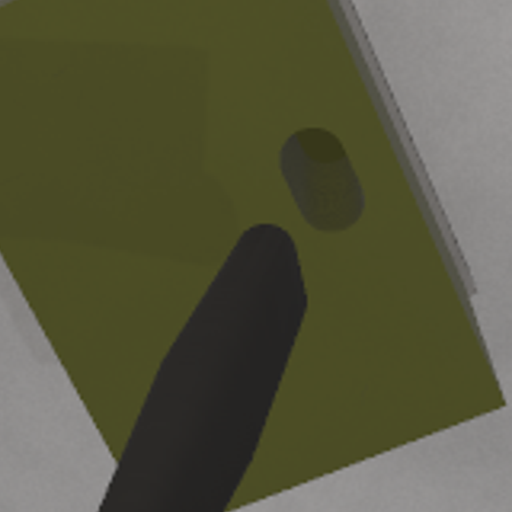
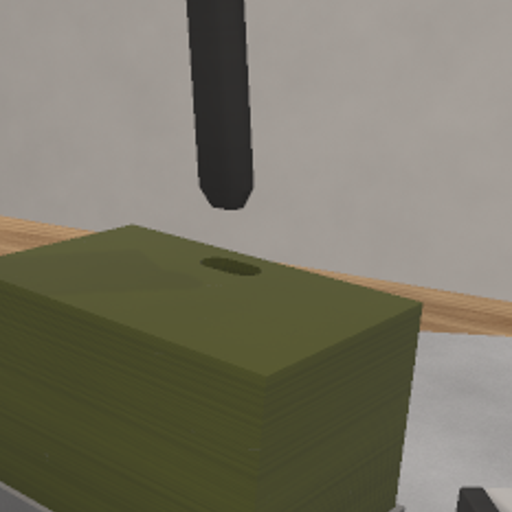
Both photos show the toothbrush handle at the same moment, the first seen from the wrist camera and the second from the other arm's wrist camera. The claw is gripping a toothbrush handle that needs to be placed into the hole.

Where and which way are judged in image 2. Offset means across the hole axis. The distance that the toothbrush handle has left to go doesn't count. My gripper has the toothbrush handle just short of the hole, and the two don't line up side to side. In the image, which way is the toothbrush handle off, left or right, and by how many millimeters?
Left, 1.6 mm

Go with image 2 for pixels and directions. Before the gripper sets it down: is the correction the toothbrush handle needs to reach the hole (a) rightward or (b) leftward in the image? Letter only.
a

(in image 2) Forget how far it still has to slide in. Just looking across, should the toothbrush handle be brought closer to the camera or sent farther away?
farther away

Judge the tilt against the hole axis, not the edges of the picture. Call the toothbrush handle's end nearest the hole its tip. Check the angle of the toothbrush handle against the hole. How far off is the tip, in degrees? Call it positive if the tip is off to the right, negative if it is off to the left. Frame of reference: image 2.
+7.3°

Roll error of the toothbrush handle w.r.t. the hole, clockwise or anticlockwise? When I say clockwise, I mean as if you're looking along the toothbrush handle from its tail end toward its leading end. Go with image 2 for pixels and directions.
Clockwise
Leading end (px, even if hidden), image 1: [276, 267]
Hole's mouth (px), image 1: [322, 180]
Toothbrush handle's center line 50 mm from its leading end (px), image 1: [193, 438]
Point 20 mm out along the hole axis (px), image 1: [324, 229]
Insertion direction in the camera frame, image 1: [0.08, -0.35, 0.93]
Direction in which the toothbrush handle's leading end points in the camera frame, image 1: [0.19, -0.29, 0.94]
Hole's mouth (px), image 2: [230, 266]
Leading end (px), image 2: [227, 206]
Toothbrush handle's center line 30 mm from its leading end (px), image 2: [218, 52]
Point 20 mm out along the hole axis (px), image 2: [237, 172]
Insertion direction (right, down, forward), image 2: [-0.04, 0.96, 0.29]
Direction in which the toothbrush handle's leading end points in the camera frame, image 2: [0.09, 0.96, 0.28]
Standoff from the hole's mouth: 14.8 mm
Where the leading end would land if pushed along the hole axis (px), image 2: [222, 277]
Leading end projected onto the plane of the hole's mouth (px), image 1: [278, 229]

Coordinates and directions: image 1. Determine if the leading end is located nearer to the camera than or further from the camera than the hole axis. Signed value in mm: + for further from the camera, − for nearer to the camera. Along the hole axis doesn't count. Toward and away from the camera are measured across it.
6.4
